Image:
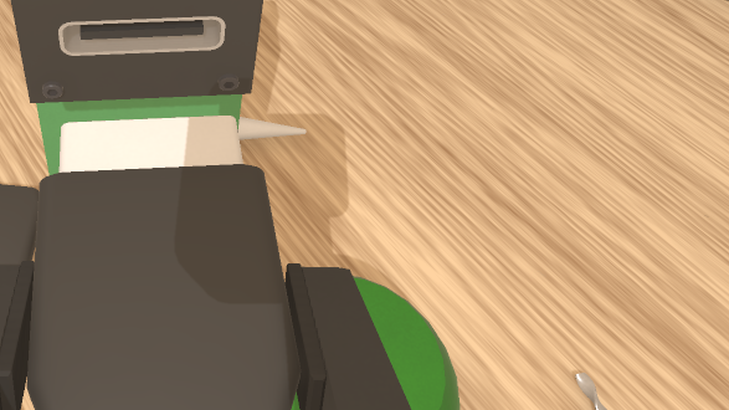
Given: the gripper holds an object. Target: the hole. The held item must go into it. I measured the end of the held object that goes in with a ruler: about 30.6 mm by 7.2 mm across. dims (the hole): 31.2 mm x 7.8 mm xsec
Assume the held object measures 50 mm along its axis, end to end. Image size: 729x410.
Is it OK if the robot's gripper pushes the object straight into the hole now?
Yes. It's lined up and straight, so slide it straight in.

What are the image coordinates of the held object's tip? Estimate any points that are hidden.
(148, 130)

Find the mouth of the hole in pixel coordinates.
(142, 36)

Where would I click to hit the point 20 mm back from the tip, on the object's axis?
(154, 230)

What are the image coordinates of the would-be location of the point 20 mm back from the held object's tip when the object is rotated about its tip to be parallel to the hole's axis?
(154, 230)

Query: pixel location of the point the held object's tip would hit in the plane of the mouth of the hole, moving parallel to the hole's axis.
(143, 36)

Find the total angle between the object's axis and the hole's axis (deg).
0 degrees
